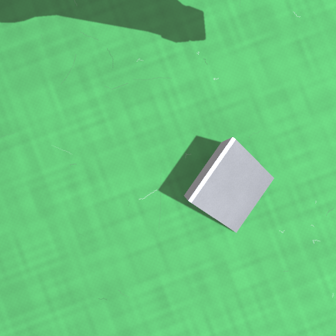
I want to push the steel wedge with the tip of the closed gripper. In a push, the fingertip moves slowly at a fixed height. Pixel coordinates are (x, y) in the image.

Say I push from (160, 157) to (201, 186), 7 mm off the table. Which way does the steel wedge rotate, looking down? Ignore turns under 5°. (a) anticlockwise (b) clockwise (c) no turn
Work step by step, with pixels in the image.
In the image, it goes mostly right.
The center of mass is at (224, 182).
The push's line passes below the center of mass.
Pushing right, below the center of mass, turns it counterclockwise.
Answer: a
